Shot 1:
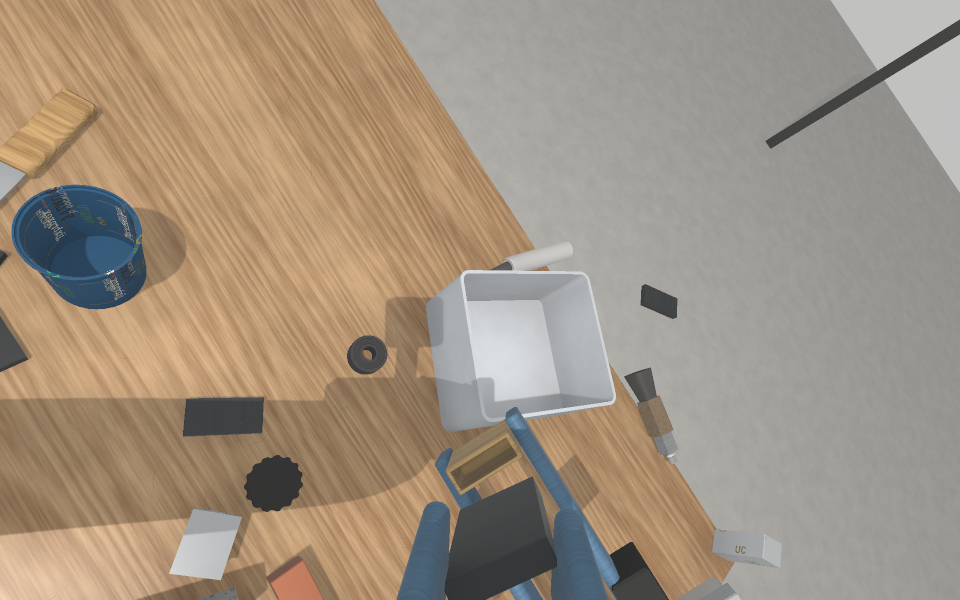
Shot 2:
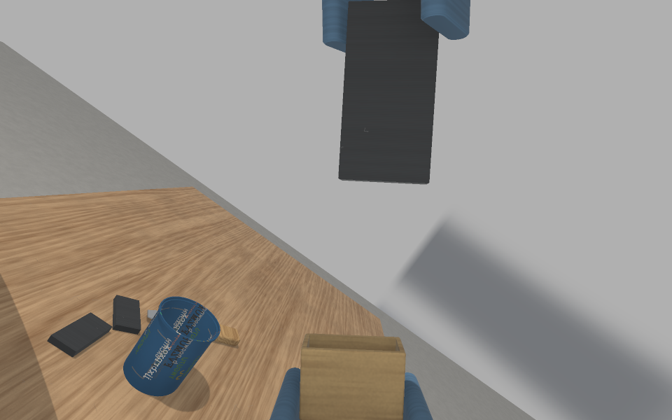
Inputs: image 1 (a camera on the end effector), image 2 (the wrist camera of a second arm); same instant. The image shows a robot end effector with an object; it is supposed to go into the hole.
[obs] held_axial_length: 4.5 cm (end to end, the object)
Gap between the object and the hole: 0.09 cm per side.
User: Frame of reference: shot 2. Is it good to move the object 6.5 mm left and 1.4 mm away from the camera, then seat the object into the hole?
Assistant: No. Swing the object's tail end 2.4° towards the camera, pivoting on its leading end. Turn it 7.3° counterclockwise, as seen from its tail end. Then make that move, and push it straight in.
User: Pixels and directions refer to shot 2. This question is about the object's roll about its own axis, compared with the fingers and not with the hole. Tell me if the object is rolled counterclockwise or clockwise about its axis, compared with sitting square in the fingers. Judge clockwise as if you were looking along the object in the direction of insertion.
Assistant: counterclockwise
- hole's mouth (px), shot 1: (483, 464)
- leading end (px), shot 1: (500, 502)
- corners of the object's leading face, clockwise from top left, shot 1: (459, 509), (532, 475), (541, 496), (468, 530)
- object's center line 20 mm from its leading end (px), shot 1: (500, 528)
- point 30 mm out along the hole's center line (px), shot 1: (480, 492)
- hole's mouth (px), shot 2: (352, 342)
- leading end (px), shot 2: (383, 181)
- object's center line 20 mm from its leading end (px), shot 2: (387, 104)
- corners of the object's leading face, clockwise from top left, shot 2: (338, 178), (429, 183), (426, 184), (341, 180)
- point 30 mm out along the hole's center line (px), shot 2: (356, 234)
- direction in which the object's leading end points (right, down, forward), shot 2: [-0.06, 1.00, 0.03]
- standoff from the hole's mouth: 44.1 mm
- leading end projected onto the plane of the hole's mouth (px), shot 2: (376, 346)
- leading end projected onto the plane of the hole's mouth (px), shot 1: (501, 459)
